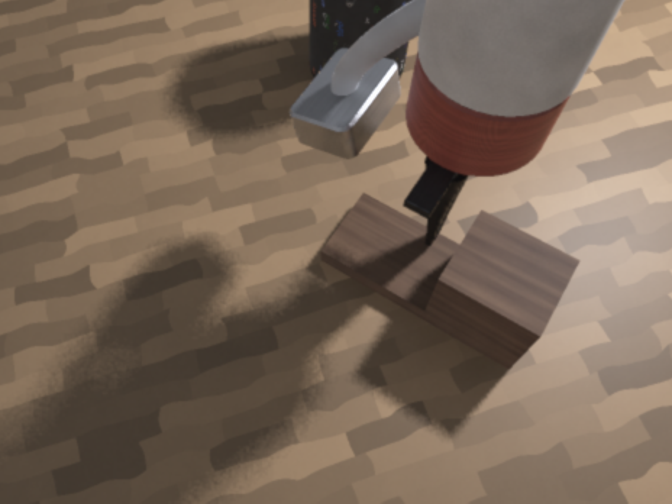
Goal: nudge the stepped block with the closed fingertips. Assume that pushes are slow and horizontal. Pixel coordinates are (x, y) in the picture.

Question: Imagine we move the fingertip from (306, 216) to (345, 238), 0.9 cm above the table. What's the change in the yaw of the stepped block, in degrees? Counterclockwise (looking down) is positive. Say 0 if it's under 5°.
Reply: 0
